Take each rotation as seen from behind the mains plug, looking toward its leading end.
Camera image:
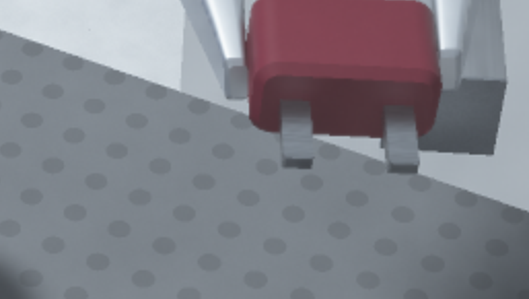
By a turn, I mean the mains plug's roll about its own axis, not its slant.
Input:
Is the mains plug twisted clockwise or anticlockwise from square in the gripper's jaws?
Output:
anticlockwise

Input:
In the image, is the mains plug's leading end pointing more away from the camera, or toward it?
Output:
toward
